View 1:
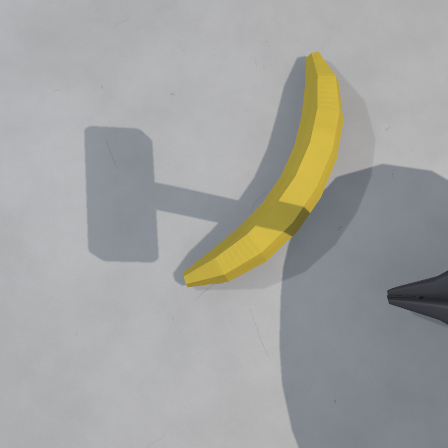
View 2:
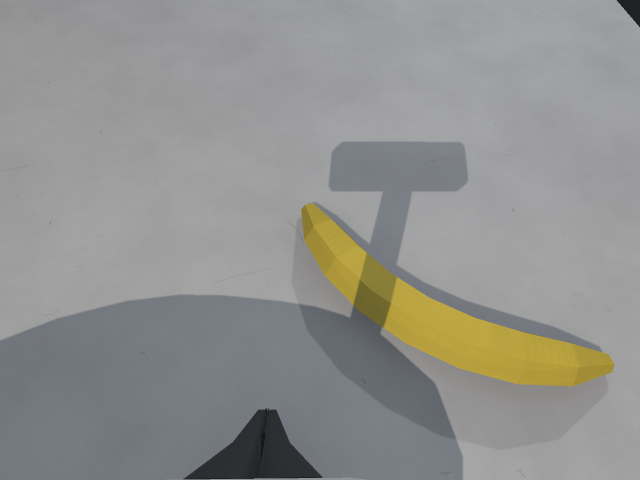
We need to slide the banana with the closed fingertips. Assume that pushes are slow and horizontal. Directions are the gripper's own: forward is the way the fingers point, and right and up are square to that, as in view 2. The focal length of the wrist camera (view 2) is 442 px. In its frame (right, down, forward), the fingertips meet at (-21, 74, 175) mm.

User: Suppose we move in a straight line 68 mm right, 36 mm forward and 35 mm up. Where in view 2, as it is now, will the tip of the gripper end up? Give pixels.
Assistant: (420, 310)

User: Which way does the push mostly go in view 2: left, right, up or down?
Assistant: right

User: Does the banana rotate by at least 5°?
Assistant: No
